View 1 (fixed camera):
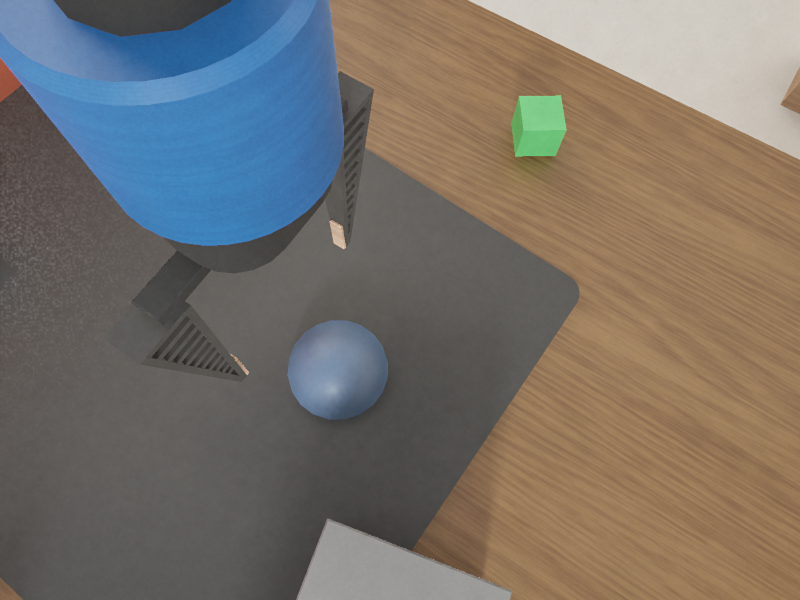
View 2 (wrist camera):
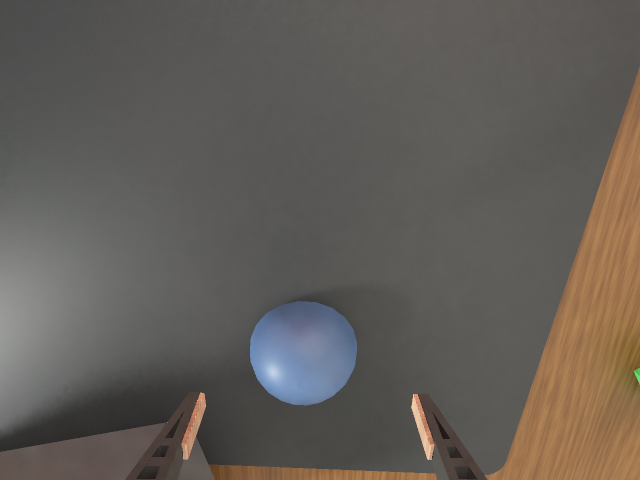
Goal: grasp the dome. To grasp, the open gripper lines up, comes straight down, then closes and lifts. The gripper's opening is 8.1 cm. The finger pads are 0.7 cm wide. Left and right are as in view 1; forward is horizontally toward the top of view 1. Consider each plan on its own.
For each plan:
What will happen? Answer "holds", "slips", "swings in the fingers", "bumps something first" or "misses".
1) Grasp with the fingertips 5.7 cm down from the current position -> slips
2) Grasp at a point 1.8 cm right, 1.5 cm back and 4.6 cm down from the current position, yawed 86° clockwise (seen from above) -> slips
